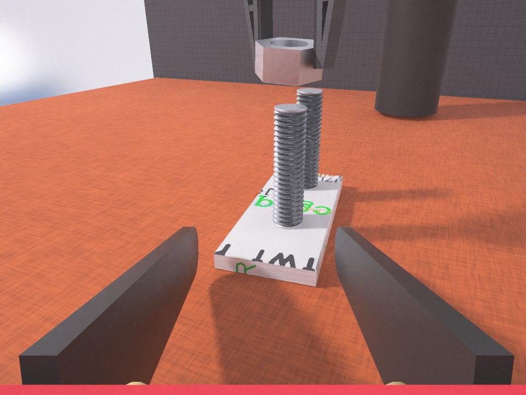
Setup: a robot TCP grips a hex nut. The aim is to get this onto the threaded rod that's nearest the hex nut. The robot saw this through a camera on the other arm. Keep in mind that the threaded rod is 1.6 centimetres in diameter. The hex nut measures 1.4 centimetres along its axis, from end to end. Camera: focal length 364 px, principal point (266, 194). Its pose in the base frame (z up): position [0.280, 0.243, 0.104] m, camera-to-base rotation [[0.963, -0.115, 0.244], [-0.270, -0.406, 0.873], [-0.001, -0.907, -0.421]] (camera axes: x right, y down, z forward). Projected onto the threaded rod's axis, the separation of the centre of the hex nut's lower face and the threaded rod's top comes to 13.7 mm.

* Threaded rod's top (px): (290, 106)
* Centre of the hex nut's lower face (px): (287, 76)
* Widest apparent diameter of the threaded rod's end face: 31 px
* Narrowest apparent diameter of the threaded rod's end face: 6 px
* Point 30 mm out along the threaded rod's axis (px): (292, 35)
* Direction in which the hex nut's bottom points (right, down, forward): [-0.02, 0.85, 0.53]
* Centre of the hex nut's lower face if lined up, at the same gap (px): (291, 75)
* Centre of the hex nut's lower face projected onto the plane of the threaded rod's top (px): (286, 108)
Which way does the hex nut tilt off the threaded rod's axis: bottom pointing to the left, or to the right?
Left
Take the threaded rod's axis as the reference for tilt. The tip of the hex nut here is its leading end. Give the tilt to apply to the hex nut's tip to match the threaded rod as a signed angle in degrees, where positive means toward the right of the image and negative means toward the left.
+2°
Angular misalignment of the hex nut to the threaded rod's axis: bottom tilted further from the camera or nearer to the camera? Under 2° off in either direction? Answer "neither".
Further
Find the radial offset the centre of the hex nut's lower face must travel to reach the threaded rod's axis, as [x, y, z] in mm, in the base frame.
[3.0, 3.3, 0.0]
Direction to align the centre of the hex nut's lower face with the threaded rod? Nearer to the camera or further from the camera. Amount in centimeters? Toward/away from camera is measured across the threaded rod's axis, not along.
Can't tell exactly from this view: somewhere between 0.10 cm further and 1.10 cm further. I'd look again from closer, or from another side.
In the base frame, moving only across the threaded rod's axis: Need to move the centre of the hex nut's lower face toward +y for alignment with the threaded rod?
Yes
